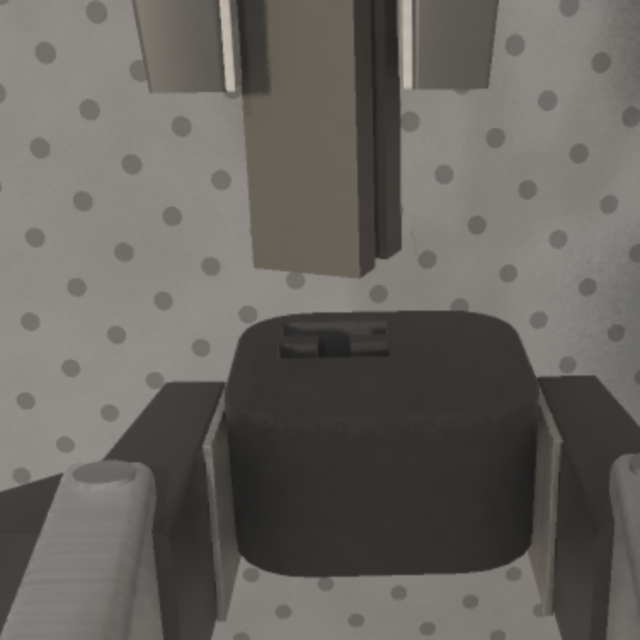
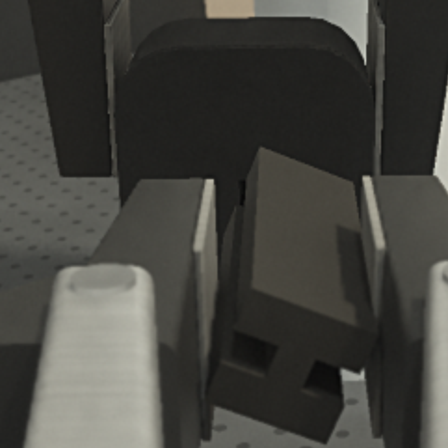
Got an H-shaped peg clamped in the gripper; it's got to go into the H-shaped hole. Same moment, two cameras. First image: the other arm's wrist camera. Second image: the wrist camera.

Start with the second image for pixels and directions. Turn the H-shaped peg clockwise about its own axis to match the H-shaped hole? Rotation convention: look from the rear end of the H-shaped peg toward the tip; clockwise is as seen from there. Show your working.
Across its tip, its midline runs from [241, 191] to [333, 226]
Matched to the H-shaped hole, that would run from [238, 209] to [337, 208]
So it's rolled about 23° clockwise
=> No
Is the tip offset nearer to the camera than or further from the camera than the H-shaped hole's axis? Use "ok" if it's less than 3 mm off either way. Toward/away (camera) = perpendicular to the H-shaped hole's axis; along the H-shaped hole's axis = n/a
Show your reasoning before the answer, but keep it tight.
The second image: tip at [288, 208], H-shaped hole at [288, 225]
The first image: tip at [329, 258], H-shaped hole at [333, 339]
Let g be the gap along the axis, d the offset away from the second image's camera, and s the offset to the right in the second image
s ≈ 0.0 mm
In the second image it looks -1.8 mm out along the axis: 0.35 g + 0.94 d = -1.8
In the first image it looks 7.6 mm out along the axis: 0.95 g + 0.32 d + 0.01 s = 7.6
Solving: g = 9.9 mm, d = -5.6 mm
=> Nearer
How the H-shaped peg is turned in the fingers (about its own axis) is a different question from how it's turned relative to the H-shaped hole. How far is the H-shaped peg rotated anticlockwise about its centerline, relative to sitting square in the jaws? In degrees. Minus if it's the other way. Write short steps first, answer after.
Across its tip, its midline runs from [241, 191] to [333, 226]
Square in the fingers, that would run from [238, 209] to [337, 208]
So it's rolled about 23° clockwise
=> -23
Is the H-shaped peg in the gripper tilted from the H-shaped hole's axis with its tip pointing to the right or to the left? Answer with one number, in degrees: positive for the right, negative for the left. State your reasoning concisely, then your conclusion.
Tip at [288, 208]
30 mm back along its center line: [289, 328]
If it were straight, that would be at [289, 328]
The difference has a component of 0.0 px to the left
At about 11.78 px/mm, that's 0.0 / 11.78 = 0.0 mm
Its rear end leans asin(0.0 / 30) = 0° that way
=> 0
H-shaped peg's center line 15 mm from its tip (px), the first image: [323, 92]
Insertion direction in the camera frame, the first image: [0.01, 0.89, 0.45]
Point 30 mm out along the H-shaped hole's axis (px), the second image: [289, 336]
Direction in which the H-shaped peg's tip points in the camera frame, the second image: [0.00, -0.39, 0.92]
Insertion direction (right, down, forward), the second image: [0.00, -0.39, 0.92]
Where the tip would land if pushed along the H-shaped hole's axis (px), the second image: [287, 179]
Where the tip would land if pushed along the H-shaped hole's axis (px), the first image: [333, 357]
